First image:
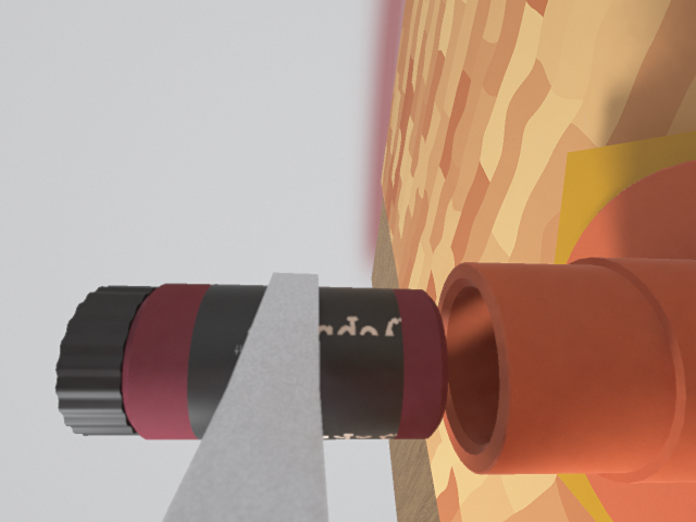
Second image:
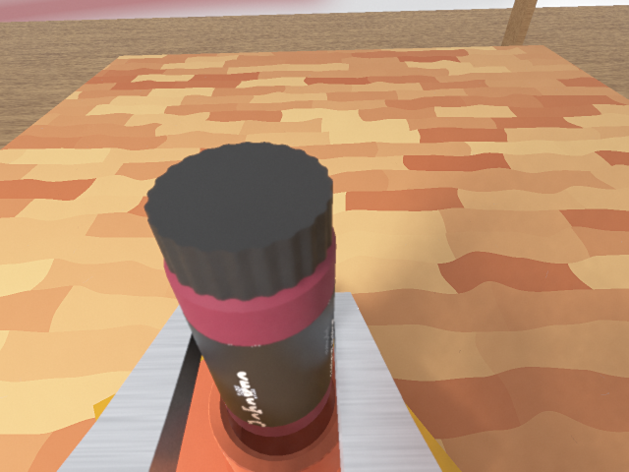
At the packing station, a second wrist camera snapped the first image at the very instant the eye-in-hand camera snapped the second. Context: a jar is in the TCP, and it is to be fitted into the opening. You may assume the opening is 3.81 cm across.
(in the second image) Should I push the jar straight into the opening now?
Yes. It's lined up and straight, so push it straight in.
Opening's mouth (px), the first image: (462, 361)
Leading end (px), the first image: (427, 360)
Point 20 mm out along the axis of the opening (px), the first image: (382, 361)
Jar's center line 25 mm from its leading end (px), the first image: (327, 359)
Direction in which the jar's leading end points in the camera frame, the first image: [1.00, 0.03, 0.07]
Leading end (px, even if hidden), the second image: (278, 380)
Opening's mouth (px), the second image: (280, 392)
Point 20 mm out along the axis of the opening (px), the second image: (275, 364)
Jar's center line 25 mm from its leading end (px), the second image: (270, 340)
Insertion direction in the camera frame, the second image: [0.03, 0.73, 0.68]
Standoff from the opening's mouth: 8.6 mm
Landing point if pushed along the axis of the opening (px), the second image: (280, 391)
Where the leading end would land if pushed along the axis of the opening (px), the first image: (461, 361)
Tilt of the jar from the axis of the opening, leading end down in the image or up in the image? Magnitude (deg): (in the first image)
0°
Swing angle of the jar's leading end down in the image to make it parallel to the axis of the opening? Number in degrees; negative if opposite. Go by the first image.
0
